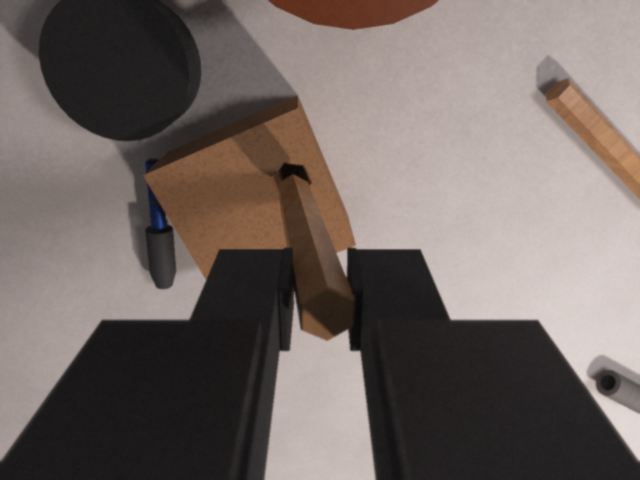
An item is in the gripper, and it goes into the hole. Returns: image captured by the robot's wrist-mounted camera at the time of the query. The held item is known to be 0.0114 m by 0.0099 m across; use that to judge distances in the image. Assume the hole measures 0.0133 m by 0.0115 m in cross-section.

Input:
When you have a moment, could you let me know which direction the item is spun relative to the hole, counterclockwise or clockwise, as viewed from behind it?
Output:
Clockwise

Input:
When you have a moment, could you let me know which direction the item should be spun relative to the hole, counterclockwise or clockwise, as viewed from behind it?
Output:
Counterclockwise

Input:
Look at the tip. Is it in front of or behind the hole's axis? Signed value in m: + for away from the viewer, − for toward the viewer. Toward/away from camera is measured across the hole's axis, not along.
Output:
0.0014

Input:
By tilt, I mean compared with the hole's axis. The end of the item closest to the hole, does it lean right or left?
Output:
It leans left.

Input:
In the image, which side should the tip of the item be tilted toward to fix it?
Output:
Right

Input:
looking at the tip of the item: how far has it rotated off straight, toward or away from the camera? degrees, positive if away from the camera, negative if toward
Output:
+3°

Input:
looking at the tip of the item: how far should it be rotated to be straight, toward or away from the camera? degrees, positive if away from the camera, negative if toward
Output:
-3°

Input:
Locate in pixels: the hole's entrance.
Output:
(291, 180)

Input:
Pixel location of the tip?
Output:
(293, 190)

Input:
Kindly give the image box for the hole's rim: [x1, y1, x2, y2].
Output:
[273, 163, 309, 196]

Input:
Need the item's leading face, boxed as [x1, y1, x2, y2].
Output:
[278, 175, 307, 205]

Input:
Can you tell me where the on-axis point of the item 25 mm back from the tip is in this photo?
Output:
(299, 214)

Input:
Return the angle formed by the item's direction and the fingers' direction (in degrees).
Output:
8 degrees

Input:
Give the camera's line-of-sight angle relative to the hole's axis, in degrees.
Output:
17 degrees

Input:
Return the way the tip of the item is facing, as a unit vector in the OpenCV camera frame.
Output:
[-0.13, -0.37, 0.92]

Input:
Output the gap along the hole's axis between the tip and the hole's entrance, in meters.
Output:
0.0071 m

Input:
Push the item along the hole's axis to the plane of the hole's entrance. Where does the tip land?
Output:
(293, 184)
